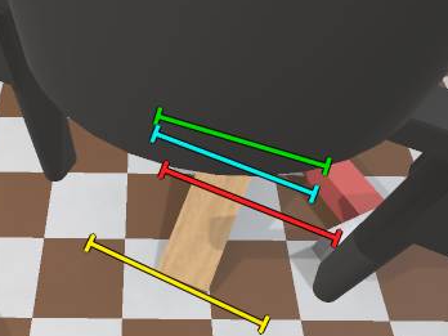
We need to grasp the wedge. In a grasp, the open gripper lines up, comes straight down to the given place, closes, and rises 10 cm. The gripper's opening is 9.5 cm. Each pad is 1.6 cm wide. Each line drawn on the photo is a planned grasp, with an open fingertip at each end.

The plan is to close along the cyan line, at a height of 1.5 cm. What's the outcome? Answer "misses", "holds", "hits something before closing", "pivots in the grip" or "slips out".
holds
